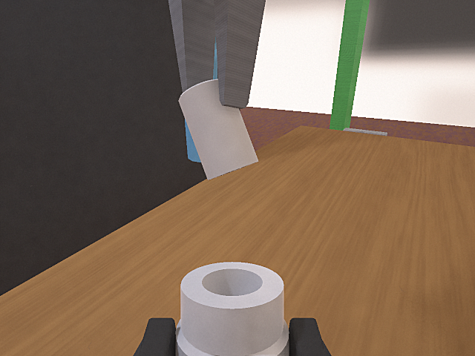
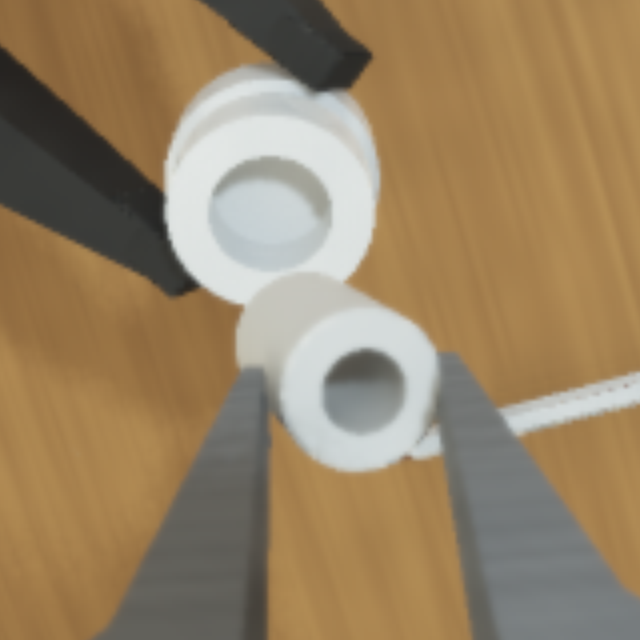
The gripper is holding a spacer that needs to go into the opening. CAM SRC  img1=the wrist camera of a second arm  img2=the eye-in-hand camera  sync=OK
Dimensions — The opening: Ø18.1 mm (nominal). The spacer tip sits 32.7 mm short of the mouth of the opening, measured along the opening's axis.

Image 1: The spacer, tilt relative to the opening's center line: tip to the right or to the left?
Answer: Right

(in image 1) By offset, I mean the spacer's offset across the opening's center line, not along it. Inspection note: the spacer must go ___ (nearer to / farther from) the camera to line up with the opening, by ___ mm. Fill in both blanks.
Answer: Nearer to, 6 mm

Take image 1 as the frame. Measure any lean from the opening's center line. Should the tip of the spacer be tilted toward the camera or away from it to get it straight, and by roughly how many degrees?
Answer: Away from the camera, 2°

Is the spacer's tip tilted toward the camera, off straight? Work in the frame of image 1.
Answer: Yes.
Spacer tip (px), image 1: (233, 170)
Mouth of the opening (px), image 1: (232, 280)
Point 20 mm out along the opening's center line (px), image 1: (232, 213)
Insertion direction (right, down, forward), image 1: [0.00, 1.00, 0.02]
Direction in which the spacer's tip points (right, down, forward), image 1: [0.35, 0.94, -0.02]
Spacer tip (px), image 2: (304, 341)
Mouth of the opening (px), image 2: (270, 214)
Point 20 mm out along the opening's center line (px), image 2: (266, 271)
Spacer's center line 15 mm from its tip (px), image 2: (335, 367)
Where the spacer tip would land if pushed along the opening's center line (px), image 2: (304, 238)
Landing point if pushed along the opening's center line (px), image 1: (233, 272)

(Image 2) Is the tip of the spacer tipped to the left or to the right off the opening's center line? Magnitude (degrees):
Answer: 12 deg left

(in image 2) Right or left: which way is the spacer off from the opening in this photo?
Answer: It's off to the right.

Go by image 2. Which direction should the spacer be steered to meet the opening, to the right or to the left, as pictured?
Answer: It should be steered to the left.
